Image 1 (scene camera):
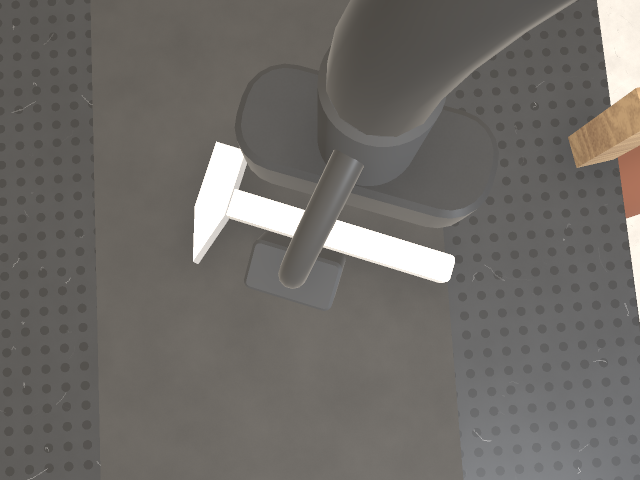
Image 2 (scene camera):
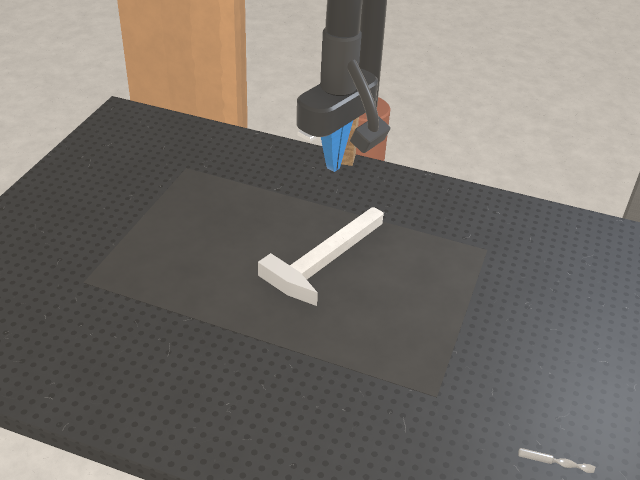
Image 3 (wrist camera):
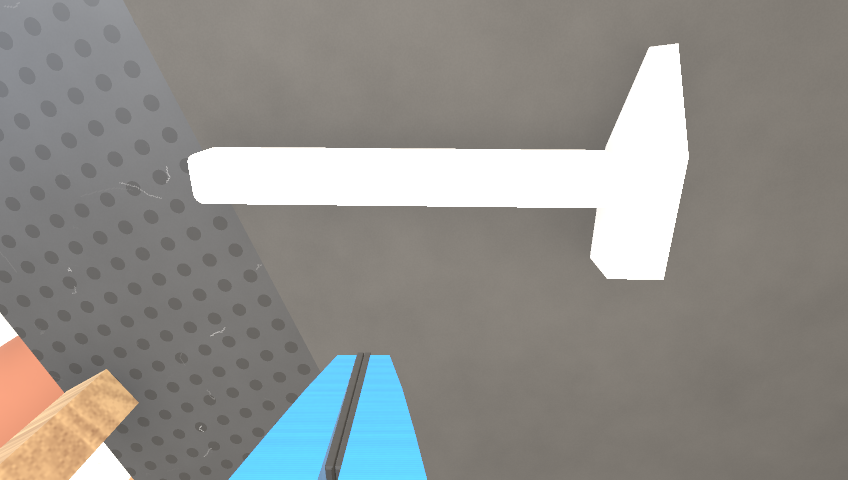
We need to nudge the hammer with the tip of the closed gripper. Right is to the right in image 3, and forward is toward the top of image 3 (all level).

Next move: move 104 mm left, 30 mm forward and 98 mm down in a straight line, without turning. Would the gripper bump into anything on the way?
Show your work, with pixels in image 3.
Path of the gripper's tip: (366, 377) to (141, 156)
Height above the table: 135 mm to 38 mm
Nothing is in the way.
Answer: No.
